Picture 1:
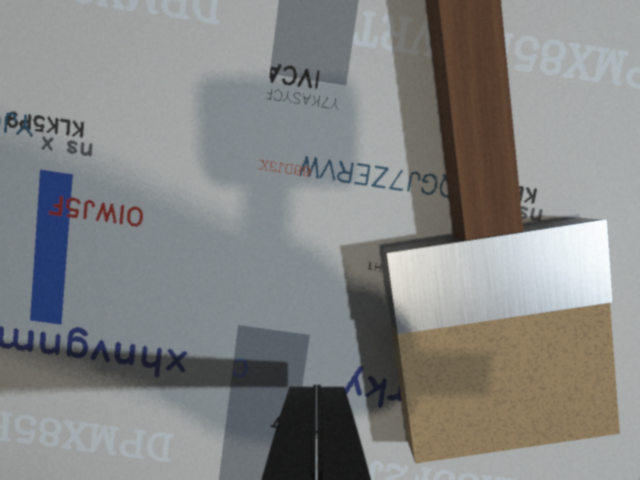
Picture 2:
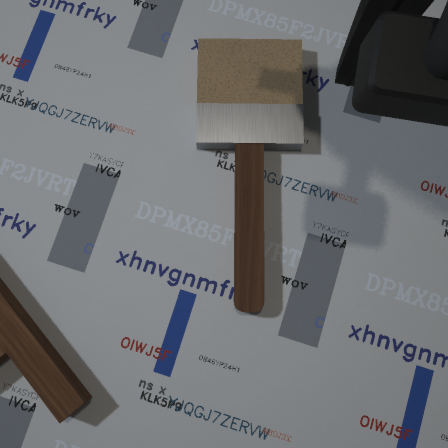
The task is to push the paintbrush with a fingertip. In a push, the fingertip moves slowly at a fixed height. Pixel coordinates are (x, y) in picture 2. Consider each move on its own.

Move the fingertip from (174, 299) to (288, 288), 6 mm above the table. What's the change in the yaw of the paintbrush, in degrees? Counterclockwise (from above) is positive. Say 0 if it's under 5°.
19

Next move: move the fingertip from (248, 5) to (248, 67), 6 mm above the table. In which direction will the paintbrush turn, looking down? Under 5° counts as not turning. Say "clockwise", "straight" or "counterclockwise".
straight

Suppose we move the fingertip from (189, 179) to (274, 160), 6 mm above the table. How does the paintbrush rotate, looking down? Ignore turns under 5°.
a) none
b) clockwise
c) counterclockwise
c

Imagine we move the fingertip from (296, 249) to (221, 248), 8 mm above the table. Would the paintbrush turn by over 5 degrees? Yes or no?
Yes

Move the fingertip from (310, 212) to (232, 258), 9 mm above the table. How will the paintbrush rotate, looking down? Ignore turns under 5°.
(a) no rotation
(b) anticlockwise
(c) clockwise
c

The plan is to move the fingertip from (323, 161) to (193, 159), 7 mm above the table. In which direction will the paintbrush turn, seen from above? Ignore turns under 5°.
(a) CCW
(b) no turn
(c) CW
c

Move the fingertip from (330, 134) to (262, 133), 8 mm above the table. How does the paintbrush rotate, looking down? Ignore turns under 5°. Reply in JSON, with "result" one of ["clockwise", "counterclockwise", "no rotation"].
{"result": "no rotation"}

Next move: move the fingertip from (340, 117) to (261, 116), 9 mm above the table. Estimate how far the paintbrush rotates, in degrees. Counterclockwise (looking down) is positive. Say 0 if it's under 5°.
15

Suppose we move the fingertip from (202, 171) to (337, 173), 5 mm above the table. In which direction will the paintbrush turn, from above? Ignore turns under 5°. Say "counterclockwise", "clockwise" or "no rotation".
counterclockwise

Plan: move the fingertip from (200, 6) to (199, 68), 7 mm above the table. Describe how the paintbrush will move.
It slides, and turns counterclockwise by about 5° (seen from above).
